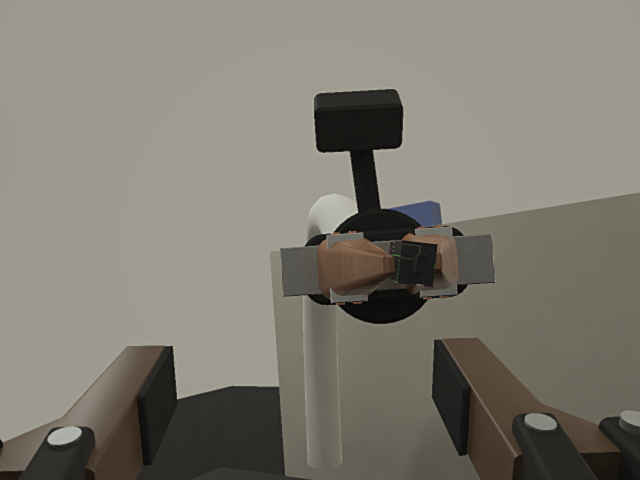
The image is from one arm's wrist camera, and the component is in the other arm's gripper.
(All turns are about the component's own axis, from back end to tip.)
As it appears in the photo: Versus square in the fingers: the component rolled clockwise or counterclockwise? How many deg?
clockwise, 11 deg
